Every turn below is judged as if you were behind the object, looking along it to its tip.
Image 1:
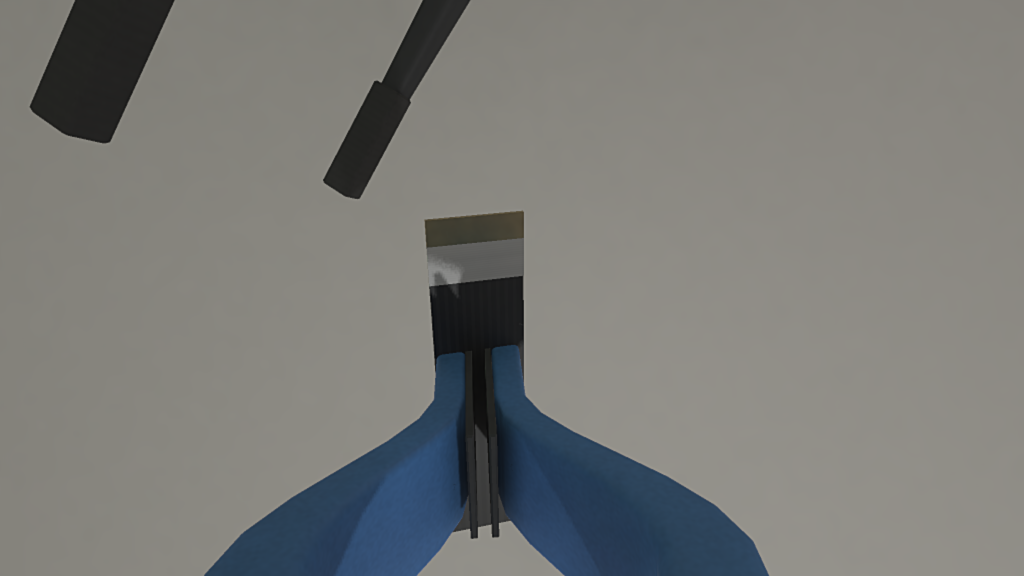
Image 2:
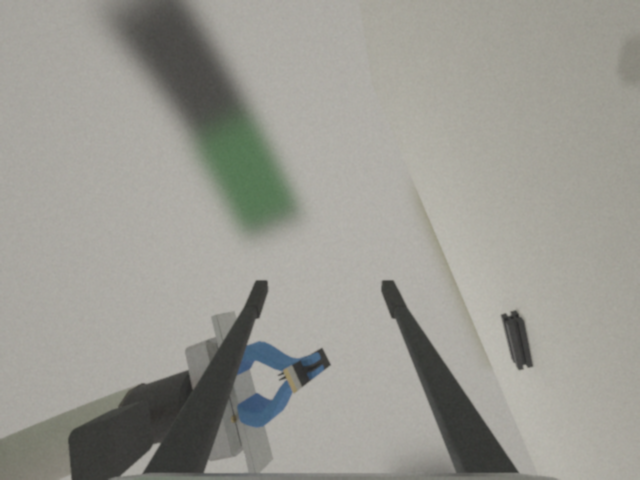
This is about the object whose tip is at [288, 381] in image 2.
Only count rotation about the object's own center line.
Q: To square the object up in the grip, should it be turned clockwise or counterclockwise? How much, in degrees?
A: 10° counterclockwise

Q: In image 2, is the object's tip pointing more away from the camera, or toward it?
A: Toward

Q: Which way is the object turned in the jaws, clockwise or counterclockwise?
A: Clockwise
